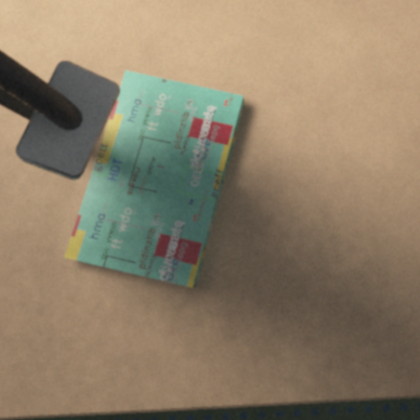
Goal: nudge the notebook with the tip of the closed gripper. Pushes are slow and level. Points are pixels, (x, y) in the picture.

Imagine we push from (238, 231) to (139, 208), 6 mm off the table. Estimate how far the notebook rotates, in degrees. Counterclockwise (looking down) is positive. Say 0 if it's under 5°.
-28

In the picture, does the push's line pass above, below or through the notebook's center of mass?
Below it

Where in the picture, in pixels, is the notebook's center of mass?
(159, 175)

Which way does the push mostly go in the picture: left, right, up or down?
left
